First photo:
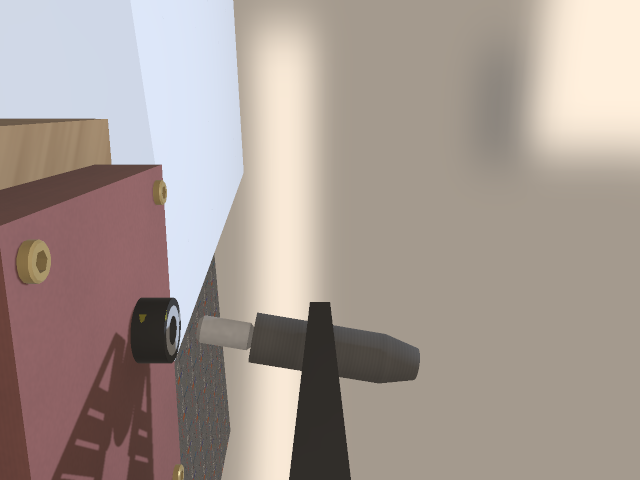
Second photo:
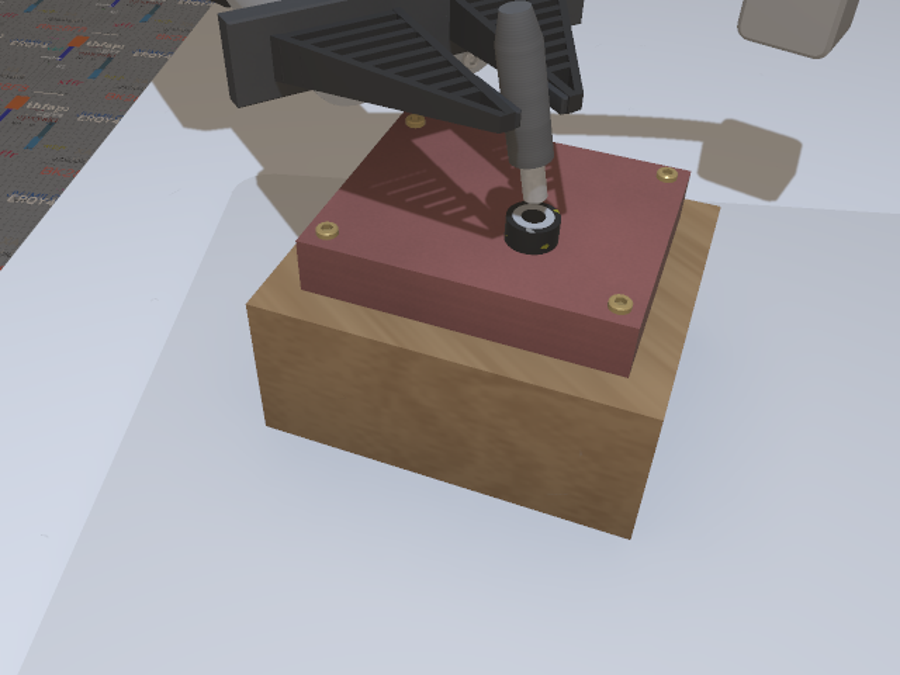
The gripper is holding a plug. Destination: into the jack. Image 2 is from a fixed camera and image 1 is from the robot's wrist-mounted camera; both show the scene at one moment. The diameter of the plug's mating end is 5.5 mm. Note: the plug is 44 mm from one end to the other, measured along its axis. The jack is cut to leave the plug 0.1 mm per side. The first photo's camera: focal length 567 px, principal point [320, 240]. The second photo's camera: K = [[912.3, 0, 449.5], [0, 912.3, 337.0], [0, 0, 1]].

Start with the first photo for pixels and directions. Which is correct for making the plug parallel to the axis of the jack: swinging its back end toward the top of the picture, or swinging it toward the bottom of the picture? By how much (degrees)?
up, 9.2°
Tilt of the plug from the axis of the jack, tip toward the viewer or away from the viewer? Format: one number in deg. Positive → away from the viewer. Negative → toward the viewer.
-5.2
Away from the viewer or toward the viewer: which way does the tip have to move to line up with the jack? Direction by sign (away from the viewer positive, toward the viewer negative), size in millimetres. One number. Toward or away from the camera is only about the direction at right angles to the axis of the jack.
0
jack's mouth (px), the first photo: [172, 330]
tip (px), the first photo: [198, 328]
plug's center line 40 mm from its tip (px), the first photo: [393, 360]
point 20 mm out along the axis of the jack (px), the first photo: [273, 330]
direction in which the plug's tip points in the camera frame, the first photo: [-0.98, -0.17, -0.06]
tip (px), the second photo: [535, 199]
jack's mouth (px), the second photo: [533, 216]
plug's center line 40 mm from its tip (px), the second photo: [517, 29]
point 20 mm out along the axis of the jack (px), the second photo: [541, 140]
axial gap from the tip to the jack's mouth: 5 mm
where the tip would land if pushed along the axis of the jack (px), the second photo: [533, 217]
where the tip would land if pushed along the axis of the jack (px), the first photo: [173, 328]
